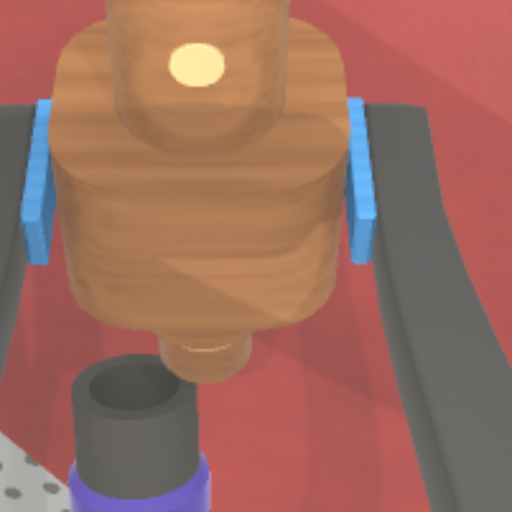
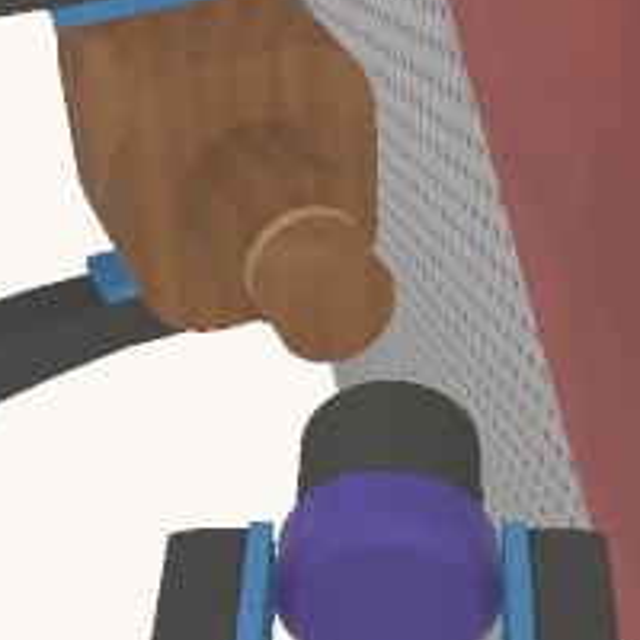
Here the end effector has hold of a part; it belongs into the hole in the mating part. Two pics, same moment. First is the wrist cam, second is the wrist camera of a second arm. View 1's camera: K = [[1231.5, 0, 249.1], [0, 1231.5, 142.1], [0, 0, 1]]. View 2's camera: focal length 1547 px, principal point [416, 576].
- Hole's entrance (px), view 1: [134, 385]
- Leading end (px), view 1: [205, 346]
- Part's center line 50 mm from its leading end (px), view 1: [200, 97]
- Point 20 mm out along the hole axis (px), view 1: [128, 268]
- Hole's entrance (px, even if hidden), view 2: [390, 451]
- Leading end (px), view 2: [339, 312]
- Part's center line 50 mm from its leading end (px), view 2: [186, 98]
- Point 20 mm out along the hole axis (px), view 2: [392, 340]
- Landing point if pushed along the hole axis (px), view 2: [336, 367]
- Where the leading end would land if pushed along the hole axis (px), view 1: [207, 402]
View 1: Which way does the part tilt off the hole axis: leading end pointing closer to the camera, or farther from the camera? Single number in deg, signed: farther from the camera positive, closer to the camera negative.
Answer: 25
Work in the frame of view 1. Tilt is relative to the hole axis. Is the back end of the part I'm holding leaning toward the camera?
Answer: Yes.
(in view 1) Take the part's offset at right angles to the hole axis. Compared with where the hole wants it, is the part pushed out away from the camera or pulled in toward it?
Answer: Pulled in
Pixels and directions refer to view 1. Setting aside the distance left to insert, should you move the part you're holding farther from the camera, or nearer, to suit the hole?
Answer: Farther
